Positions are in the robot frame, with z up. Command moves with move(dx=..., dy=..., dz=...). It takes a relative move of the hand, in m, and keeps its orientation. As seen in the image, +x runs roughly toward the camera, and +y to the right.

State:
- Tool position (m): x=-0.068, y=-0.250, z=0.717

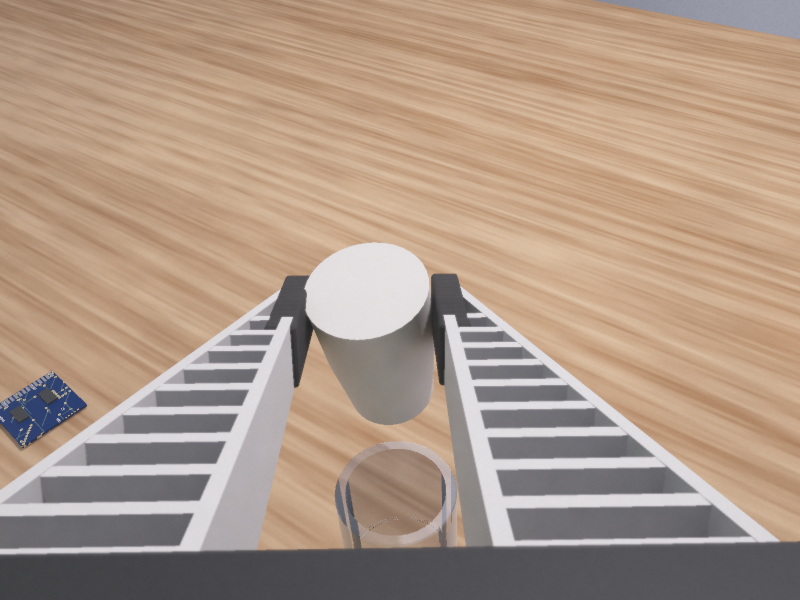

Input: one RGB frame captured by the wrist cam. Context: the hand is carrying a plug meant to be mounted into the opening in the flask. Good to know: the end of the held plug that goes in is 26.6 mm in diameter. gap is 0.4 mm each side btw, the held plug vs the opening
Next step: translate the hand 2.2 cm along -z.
move(dx=0.000, dy=0.000, dz=-0.022)
